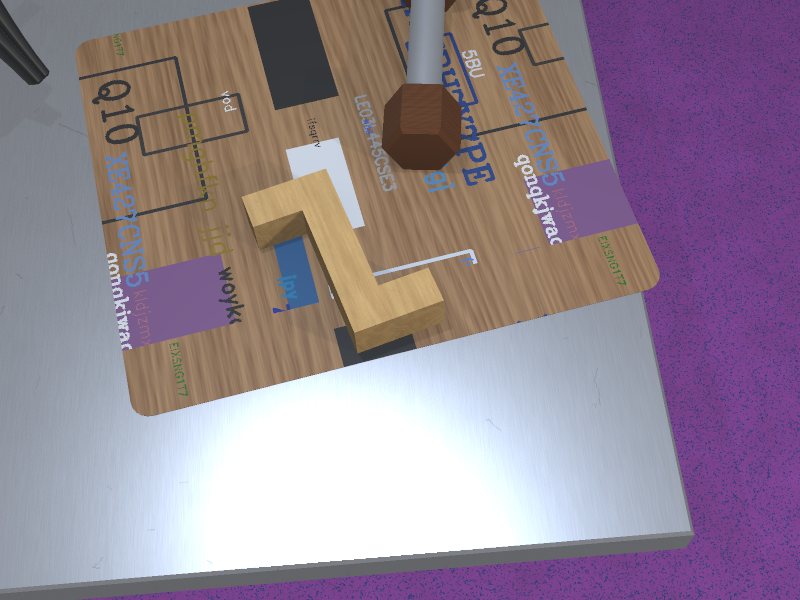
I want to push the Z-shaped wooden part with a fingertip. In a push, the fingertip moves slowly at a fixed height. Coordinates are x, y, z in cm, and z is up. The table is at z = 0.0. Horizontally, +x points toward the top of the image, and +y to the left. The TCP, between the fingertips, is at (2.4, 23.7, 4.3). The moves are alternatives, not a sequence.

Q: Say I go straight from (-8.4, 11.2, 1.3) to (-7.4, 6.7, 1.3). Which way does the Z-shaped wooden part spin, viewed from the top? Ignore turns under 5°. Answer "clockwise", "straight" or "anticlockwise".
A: clockwise

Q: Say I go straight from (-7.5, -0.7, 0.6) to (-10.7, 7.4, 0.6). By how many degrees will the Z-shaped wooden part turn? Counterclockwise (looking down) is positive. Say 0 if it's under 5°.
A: 46

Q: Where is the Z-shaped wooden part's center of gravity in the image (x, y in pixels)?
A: (341, 258)

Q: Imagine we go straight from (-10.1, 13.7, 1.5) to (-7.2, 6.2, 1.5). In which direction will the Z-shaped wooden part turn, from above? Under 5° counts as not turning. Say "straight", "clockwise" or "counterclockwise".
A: clockwise

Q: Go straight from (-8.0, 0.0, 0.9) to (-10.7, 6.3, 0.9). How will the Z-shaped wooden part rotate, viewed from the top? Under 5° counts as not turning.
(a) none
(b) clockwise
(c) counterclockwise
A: c

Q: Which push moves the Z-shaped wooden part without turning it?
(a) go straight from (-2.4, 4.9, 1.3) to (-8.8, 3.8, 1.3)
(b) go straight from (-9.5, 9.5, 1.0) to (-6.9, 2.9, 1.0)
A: (a)

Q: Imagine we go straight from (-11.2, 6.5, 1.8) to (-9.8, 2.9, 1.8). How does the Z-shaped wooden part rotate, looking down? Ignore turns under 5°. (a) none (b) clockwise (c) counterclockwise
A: a

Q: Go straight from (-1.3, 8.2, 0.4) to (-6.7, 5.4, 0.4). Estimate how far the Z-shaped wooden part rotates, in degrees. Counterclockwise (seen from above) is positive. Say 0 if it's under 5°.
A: 0

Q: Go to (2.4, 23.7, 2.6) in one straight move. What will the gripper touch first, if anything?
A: Nothing

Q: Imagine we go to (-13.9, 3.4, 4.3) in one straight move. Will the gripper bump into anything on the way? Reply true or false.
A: false

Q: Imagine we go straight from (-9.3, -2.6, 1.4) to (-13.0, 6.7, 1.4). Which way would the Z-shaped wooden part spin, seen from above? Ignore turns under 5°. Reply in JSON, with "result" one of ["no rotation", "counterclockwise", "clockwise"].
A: {"result": "clockwise"}

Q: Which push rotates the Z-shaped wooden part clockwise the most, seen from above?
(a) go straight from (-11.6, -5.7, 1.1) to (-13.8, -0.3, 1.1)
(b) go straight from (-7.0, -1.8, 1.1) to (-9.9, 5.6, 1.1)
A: (a)
